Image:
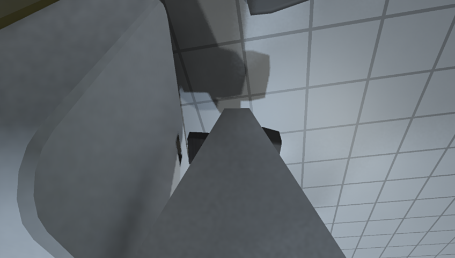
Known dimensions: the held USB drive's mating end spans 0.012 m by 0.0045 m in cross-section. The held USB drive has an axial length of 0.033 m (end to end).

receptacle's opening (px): [179, 149]
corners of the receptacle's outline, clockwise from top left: [178, 132], [182, 155], [180, 165], [175, 142]
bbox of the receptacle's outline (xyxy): [175, 132, 182, 165]
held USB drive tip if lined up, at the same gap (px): [188, 149]
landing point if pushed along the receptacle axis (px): [179, 148]

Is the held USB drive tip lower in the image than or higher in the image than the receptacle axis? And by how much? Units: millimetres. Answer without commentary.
higher, 0.6 mm

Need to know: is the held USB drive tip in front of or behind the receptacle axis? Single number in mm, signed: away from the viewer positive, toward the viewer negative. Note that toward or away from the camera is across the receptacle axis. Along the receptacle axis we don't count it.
0.2

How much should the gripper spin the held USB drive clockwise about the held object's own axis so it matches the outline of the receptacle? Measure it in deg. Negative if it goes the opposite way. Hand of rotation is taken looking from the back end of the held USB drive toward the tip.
-9

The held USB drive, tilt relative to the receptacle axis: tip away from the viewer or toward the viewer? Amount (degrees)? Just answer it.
0 degrees

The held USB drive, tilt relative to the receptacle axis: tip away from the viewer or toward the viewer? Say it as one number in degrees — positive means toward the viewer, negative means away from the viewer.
0
